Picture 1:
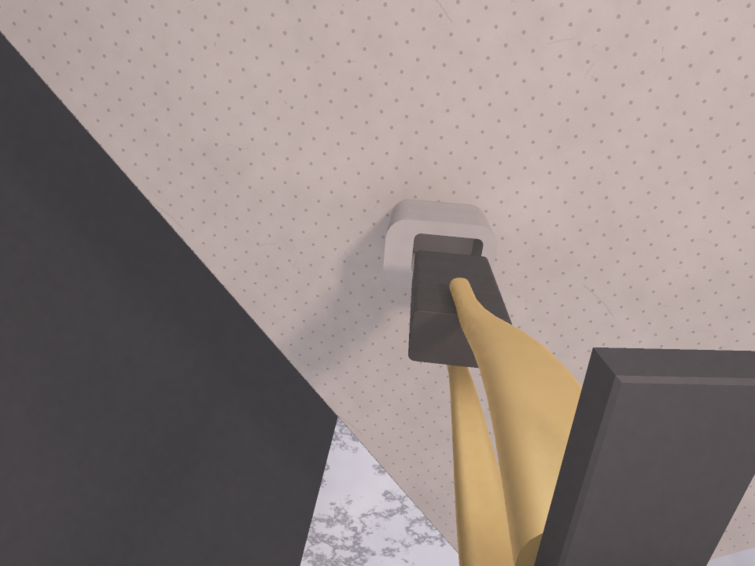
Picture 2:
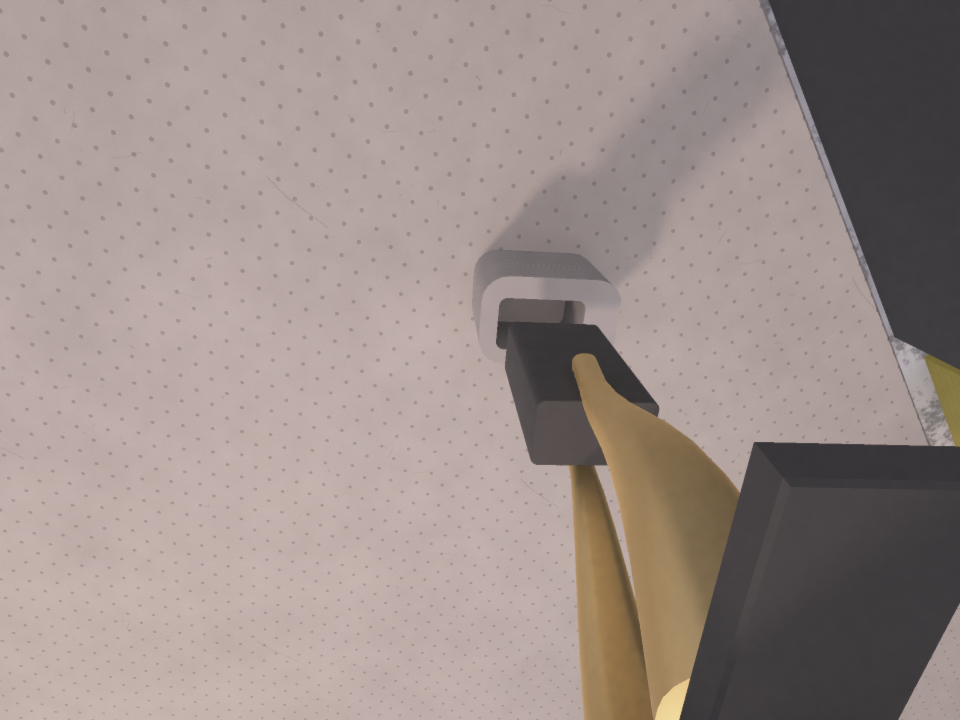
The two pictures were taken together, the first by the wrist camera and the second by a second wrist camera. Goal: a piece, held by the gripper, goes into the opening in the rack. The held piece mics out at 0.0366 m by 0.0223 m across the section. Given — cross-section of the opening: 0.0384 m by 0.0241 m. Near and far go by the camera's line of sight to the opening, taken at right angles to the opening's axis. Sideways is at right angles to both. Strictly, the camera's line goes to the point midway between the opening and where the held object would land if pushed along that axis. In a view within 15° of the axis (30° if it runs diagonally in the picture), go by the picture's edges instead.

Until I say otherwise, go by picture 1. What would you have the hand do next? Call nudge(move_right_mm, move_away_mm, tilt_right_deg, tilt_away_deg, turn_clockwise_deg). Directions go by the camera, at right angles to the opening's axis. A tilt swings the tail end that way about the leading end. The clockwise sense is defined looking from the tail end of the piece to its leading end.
nudge(-0.1, 0.3, 0, 0, 0)
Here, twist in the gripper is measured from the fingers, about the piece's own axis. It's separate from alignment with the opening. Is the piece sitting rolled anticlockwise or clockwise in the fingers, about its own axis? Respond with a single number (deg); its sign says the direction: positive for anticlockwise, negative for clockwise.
-3
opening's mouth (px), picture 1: (446, 256)
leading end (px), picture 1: (449, 273)
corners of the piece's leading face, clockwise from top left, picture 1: (415, 249), (489, 256), (481, 296), (411, 289)
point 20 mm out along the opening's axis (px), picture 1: (448, 270)
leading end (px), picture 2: (551, 348)
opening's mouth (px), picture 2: (540, 325)
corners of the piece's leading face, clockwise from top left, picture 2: (508, 321), (600, 324), (591, 375), (504, 372)
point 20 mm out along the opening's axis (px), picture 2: (549, 343)
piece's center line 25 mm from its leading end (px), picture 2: (565, 376)
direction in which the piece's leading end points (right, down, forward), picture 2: [-0.08, -0.41, 0.91]
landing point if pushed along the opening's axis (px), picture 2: (540, 326)
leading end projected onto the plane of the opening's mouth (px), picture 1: (446, 256)
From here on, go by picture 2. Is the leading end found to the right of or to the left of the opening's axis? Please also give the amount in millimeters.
0.2 mm left
